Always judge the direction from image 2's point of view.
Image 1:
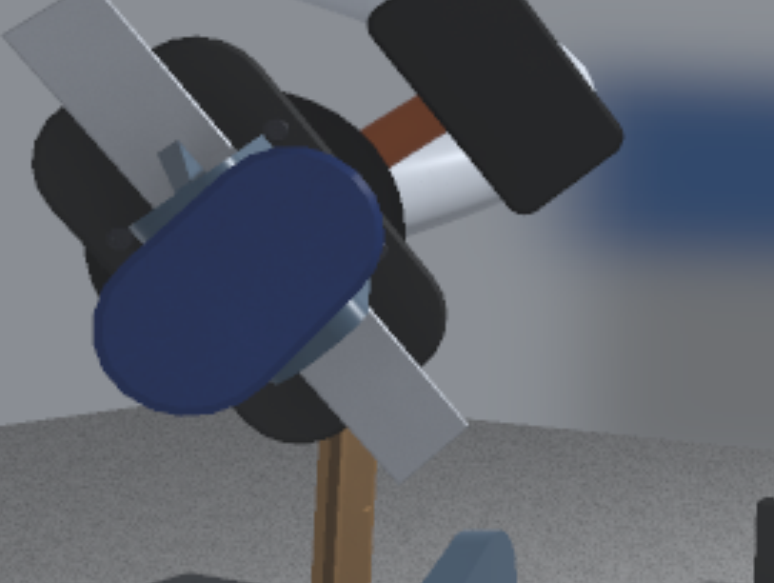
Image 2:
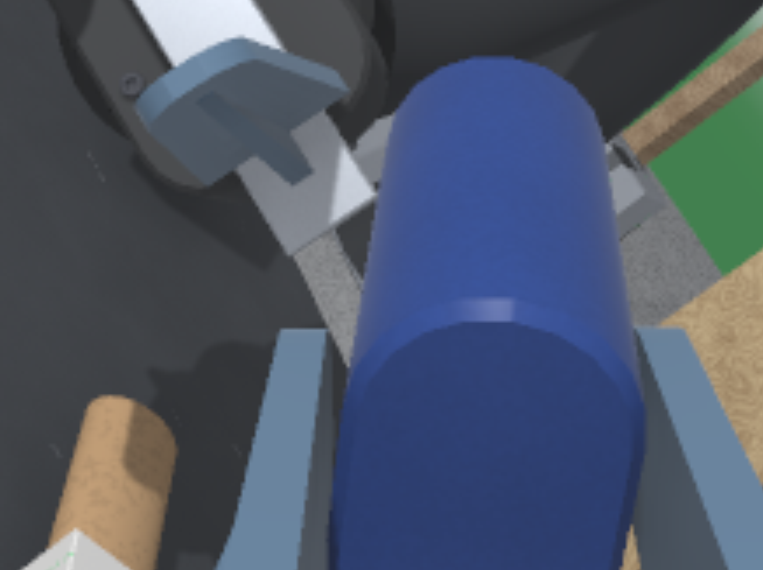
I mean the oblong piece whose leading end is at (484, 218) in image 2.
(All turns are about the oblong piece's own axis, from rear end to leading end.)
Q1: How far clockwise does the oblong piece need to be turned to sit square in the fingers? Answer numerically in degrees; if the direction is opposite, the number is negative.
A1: -7
